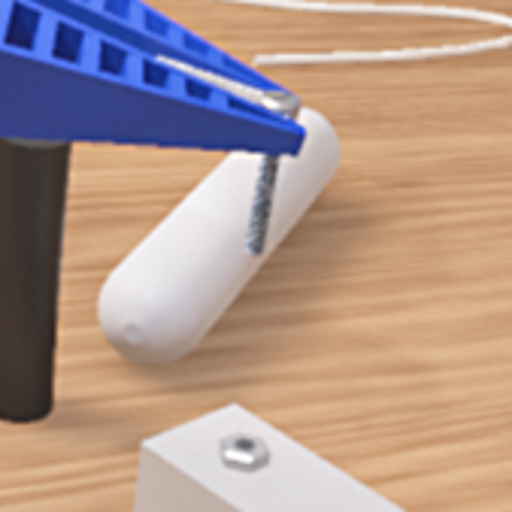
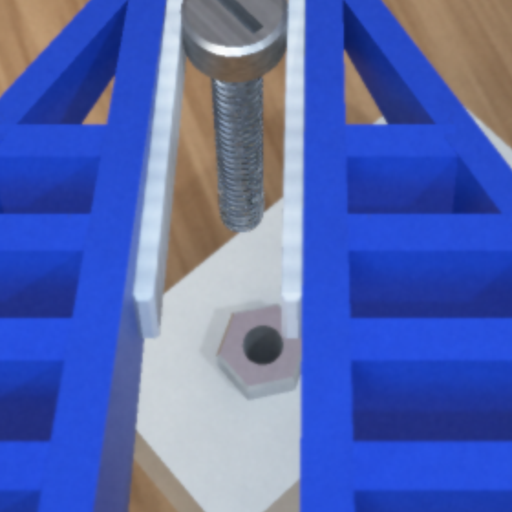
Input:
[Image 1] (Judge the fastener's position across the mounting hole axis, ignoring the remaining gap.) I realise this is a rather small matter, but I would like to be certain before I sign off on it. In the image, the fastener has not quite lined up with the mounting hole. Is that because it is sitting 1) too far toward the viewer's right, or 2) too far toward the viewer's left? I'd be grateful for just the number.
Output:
2

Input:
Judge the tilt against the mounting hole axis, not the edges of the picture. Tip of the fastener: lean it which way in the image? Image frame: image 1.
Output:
Right

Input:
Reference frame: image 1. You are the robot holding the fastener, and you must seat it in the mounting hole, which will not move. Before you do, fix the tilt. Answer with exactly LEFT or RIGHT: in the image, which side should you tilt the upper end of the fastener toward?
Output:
LEFT

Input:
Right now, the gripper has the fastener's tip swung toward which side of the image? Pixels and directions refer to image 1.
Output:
Left
